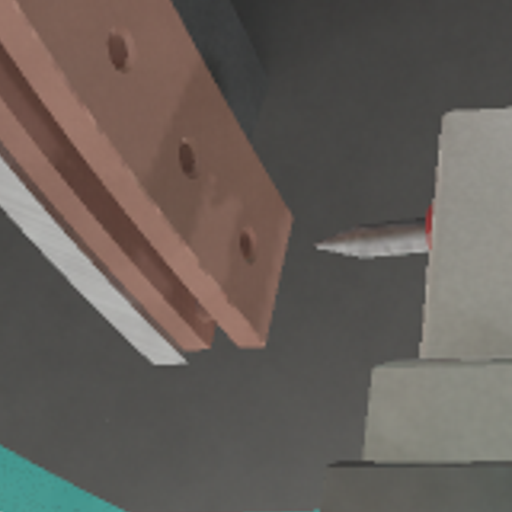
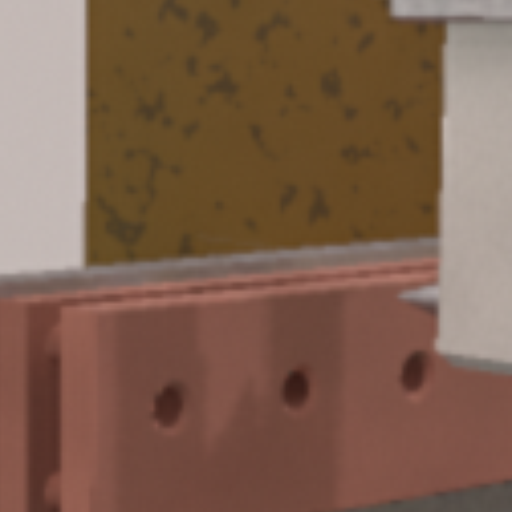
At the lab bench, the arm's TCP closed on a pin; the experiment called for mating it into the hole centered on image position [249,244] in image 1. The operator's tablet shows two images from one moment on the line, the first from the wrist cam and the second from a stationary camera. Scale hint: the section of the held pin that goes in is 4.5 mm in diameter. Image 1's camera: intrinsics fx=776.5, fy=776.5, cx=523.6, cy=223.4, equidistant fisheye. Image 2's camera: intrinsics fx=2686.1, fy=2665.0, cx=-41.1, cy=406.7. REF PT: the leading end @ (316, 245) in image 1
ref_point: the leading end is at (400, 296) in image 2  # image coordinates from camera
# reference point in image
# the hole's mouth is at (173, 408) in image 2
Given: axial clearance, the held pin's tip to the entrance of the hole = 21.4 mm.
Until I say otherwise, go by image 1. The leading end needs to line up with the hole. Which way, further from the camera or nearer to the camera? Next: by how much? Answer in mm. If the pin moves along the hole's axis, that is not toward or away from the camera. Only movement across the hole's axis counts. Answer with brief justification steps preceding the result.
Image 1: leading end at (316, 245), hole at (249, 244)
Image 2: leading end at (400, 296), hole at (173, 408)
Let g be the gap along the axis, d the offset away from image 1's camera, and s the offset downward in image 1
s ≈ 1.2 mm
In image 1 it looks 9.2 mm out along the axis: 0.89 g + 0.46 d = 9.2
In image 2 it looks 23.8 mm out along the axis: 0.71 g - 0.44 d - 0.55 s = 23.8
Solving: g = 21.3 mm, d = -21.2 mm
So: further, 21.2 mm
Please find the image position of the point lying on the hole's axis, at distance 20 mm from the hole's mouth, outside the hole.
(356, 233)
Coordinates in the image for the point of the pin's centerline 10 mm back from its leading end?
(385, 238)
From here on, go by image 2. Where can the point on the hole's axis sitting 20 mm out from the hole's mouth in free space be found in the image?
(297, 428)
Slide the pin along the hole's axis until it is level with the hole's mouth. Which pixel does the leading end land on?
(265, 281)
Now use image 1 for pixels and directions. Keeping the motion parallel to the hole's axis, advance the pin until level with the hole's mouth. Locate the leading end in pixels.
(186, 258)
